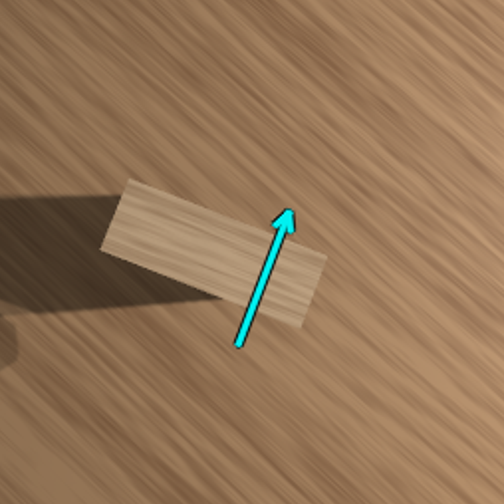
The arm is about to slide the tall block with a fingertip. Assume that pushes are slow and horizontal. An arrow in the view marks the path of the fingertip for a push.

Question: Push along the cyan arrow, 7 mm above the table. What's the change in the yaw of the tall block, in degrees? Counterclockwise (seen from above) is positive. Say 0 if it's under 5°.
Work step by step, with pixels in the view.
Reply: The push goes from (238, 344) to (288, 212).
In the view, it goes mostly up.
The center of mass is at (219, 247). Projected to the push's height, it's at (223, 244).
The push's line passes right of the center of mass.
Pushing up, right of the center of mass, turns it counterclockwise.
Answer: 52
